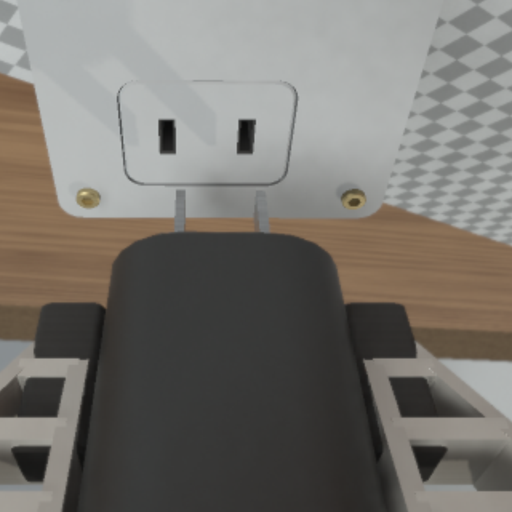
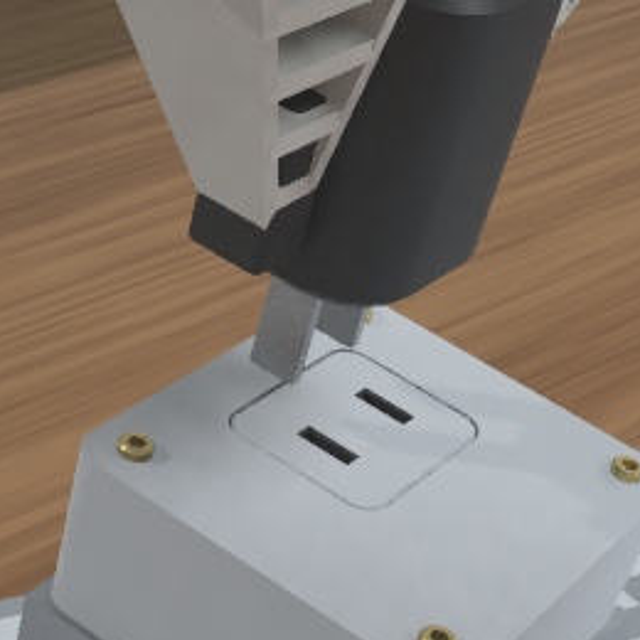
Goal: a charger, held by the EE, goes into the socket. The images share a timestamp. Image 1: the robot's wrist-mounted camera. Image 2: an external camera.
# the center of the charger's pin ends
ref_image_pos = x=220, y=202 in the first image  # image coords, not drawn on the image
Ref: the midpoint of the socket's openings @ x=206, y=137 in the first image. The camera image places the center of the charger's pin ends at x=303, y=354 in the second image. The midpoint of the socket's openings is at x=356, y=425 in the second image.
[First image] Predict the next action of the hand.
Shift the charger 1.8 mm to the left and 8.5 mm nearer to the camera. Then guide it straight in.
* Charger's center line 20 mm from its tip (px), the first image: x=223, y=308
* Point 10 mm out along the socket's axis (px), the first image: x=207, y=180
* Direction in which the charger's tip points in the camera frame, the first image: [0.02, -0.66, 0.75]
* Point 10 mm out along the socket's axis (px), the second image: x=378, y=357
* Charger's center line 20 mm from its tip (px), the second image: x=347, y=207
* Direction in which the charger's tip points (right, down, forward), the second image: [-0.22, 0.74, 0.64]
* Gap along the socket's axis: 6.5 mm
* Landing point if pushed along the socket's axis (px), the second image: x=291, y=398
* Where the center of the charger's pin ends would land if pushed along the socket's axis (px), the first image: x=219, y=174
